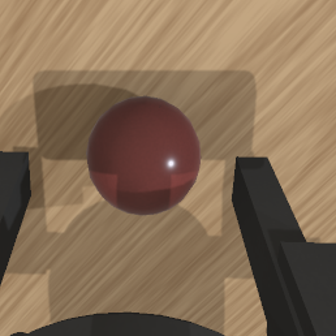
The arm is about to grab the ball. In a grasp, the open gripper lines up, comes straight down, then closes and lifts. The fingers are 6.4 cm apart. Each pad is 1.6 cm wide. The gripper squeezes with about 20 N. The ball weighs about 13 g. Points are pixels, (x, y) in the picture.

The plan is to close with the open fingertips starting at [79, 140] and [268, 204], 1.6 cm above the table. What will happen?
It's held firmly, and lifts cleanly.
